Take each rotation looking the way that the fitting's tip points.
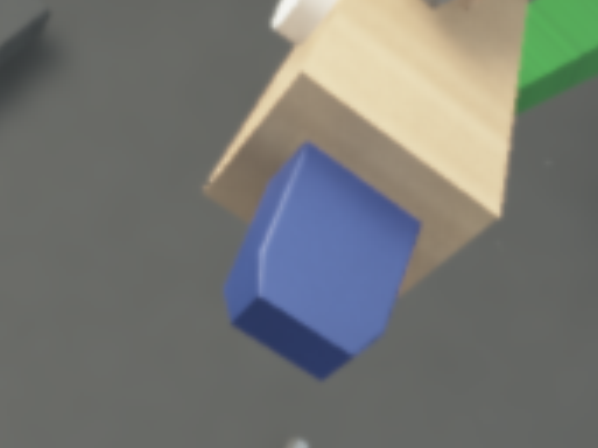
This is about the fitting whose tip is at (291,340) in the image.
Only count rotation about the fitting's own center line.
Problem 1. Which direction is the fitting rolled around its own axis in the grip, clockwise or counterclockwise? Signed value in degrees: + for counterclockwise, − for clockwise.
20.1
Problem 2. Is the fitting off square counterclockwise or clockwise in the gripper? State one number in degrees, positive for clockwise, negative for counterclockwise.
-20.1
